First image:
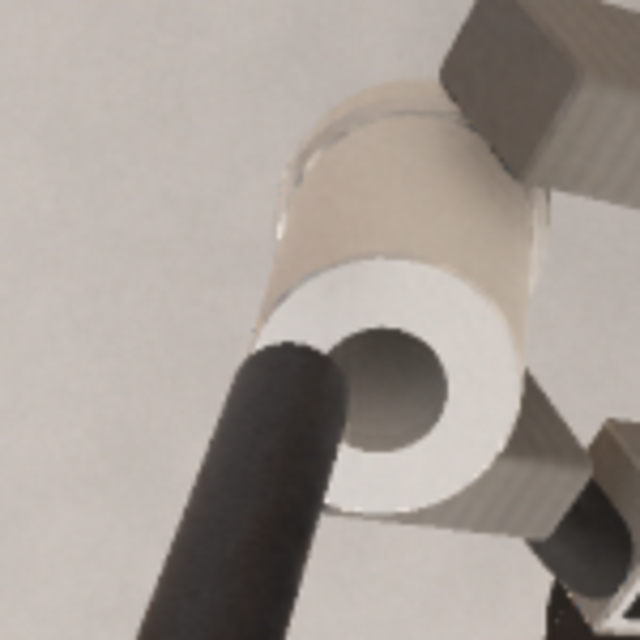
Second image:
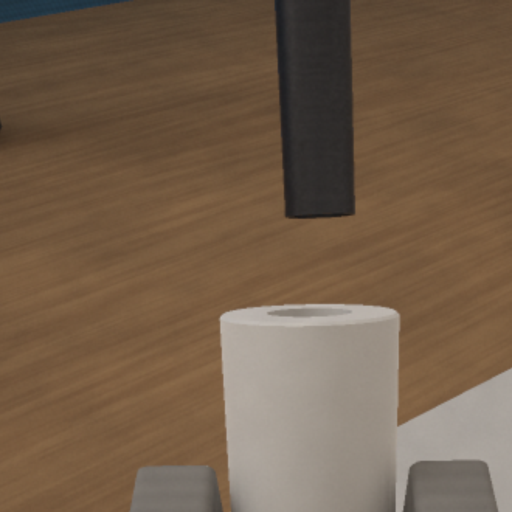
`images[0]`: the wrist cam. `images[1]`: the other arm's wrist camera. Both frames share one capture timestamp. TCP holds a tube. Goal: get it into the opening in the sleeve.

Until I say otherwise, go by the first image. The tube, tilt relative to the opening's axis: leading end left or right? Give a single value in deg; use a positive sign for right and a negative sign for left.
2.1
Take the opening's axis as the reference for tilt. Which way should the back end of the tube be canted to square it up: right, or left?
It should be canted right.
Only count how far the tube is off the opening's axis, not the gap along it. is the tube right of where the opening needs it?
no
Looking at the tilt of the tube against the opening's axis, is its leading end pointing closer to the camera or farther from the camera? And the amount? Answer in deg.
0.7° closer
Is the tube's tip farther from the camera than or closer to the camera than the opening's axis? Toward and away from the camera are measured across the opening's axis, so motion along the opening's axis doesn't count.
closer
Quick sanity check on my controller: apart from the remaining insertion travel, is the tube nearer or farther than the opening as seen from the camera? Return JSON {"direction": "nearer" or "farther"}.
{"direction": "nearer"}
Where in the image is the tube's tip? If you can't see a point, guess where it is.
(289, 400)
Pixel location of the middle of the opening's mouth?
(380, 391)
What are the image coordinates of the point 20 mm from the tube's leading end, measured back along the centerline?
(247, 529)
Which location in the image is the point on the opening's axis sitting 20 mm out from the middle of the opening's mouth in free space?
(359, 509)
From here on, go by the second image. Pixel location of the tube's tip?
(320, 216)
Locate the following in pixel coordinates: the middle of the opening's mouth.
(309, 312)
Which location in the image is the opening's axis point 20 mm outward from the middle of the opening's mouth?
(306, 147)
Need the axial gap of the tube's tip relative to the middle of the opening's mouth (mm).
12
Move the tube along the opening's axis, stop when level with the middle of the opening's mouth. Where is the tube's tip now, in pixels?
(321, 306)
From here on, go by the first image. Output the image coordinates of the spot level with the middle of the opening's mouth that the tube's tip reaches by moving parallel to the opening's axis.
(306, 333)
